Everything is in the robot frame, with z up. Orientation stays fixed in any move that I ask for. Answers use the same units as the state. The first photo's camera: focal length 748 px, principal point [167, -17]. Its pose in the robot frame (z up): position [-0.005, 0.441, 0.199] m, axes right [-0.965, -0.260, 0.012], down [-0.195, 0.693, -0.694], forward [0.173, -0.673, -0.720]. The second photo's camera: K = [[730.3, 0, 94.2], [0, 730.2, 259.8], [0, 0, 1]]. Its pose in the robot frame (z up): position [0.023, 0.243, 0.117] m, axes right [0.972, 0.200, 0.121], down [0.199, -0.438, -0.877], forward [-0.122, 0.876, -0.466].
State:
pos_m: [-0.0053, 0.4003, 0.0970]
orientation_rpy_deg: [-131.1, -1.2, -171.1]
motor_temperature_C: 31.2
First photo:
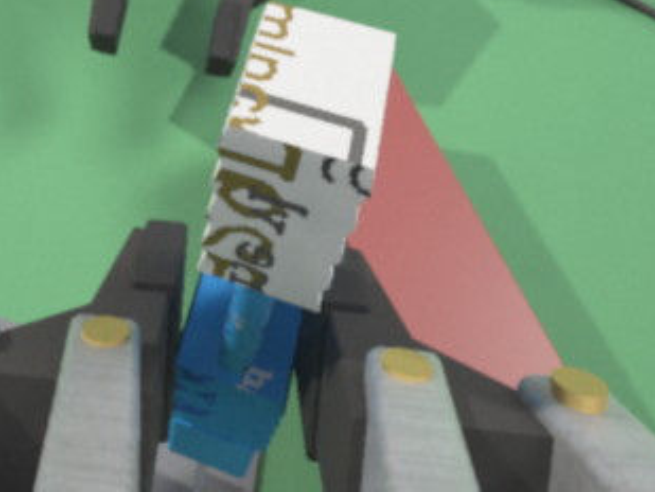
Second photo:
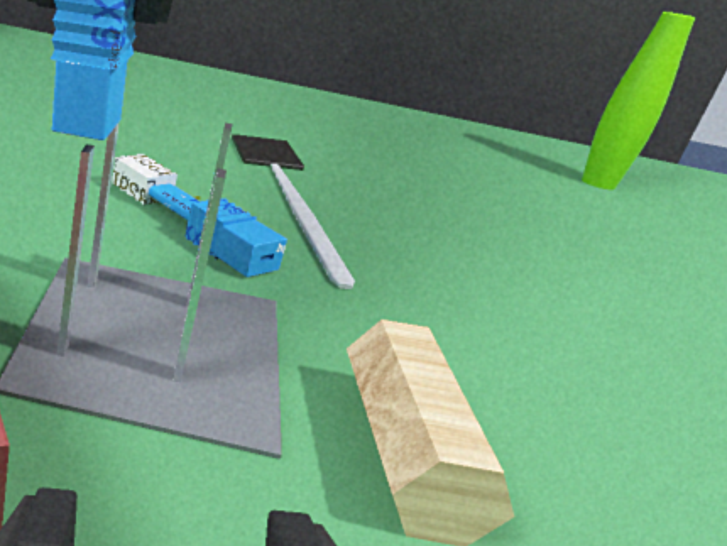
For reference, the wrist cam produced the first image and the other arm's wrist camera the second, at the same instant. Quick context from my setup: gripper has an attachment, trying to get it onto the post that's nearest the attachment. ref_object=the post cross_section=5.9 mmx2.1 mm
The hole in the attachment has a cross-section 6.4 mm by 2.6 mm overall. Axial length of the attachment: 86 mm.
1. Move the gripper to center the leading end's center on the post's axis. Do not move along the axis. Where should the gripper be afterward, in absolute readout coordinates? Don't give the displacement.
[-0.0043, 0.3994, 0.0970]

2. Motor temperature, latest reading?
31.2 C
